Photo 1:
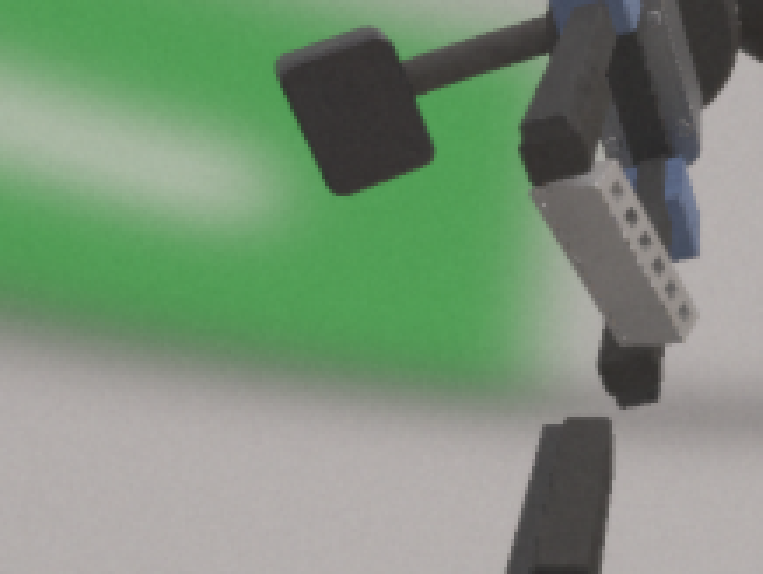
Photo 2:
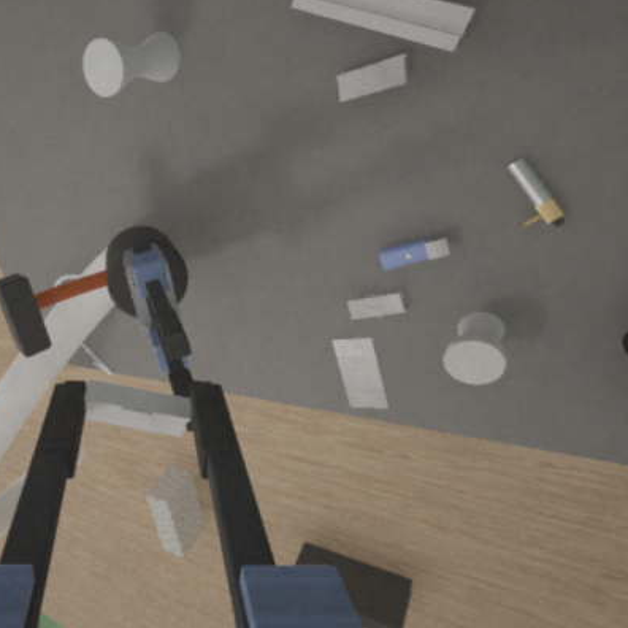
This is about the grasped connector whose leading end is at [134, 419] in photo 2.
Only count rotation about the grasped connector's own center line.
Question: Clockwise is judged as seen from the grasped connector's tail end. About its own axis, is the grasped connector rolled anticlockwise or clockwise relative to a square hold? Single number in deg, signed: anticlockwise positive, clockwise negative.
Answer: -8

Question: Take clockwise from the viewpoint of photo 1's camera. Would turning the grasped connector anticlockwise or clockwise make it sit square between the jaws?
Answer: clockwise

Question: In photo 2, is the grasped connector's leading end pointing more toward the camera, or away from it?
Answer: away

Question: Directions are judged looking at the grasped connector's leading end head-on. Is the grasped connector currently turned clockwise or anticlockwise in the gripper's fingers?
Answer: anticlockwise

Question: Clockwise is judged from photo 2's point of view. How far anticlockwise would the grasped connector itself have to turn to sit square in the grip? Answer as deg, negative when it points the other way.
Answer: 8
